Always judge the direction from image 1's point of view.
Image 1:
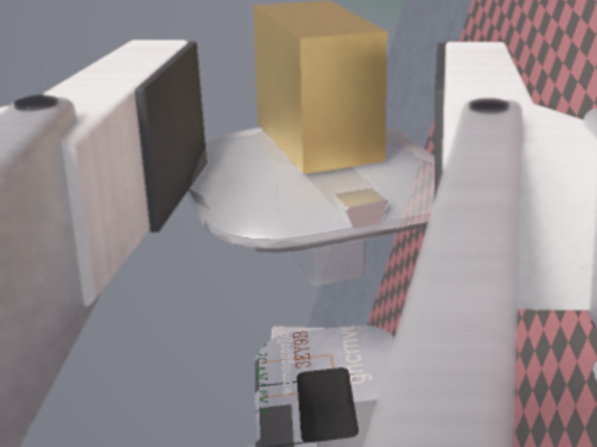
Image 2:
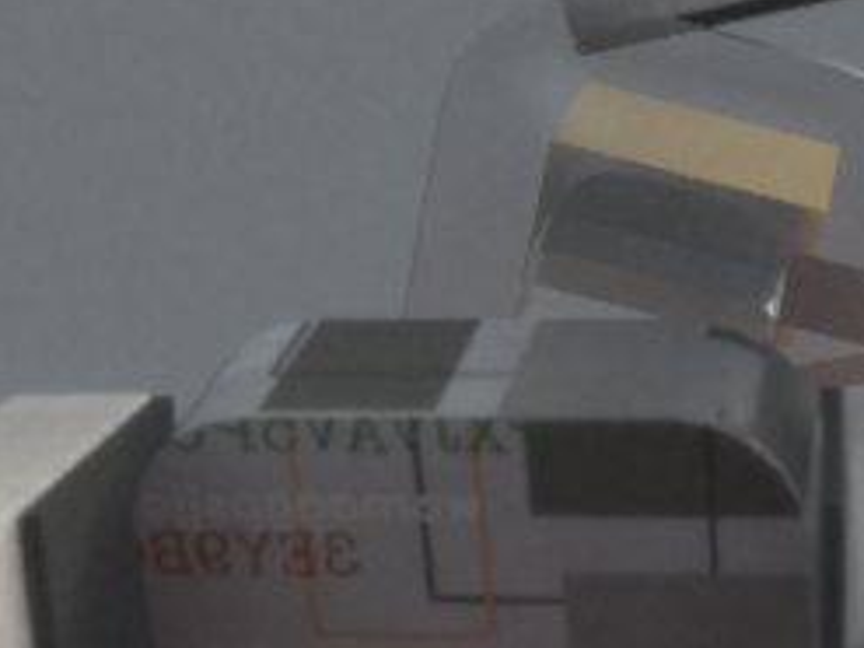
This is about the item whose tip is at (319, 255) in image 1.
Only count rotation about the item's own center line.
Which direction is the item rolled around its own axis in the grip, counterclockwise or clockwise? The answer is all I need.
Counterclockwise

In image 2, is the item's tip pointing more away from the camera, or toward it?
Toward

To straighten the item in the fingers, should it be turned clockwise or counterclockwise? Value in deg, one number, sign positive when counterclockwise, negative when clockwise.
-27

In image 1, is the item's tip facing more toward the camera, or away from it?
Away
